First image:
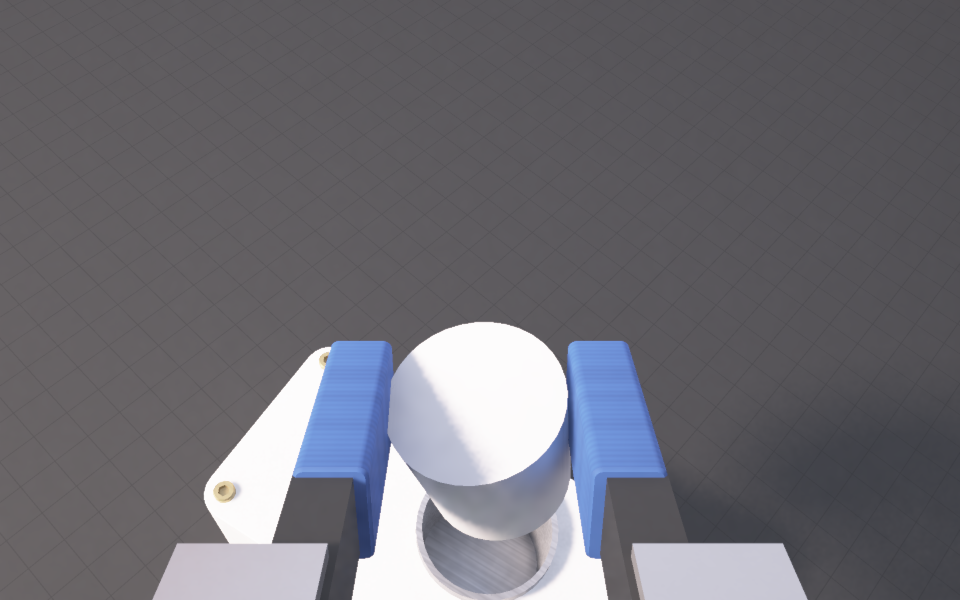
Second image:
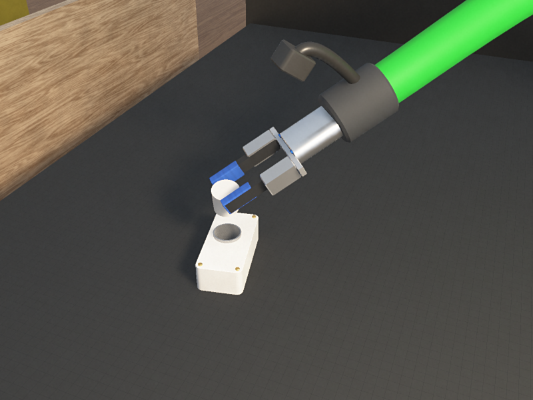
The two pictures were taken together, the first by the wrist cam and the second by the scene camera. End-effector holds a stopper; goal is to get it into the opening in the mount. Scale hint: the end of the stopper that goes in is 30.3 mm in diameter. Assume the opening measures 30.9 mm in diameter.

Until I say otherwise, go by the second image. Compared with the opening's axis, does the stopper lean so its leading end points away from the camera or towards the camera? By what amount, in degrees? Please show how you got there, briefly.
If it were straight, the stopper would be seen about 55° from end-on
It's seen about 41° from end-on
Its tail end leans 55 - 41 = 14° towards the camera, so its leading end points away from the camera
Answer: 14 degrees away
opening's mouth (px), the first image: [487, 526]
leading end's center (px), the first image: [499, 471]
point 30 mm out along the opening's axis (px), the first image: [498, 481]
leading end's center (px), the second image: [226, 207]
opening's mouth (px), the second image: [227, 231]
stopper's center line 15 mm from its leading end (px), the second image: [226, 198]
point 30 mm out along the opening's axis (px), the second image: [226, 211]
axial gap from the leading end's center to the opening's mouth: 35.7 mm
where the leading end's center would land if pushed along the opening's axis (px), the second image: [227, 232]
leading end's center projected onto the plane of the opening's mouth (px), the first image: [486, 526]
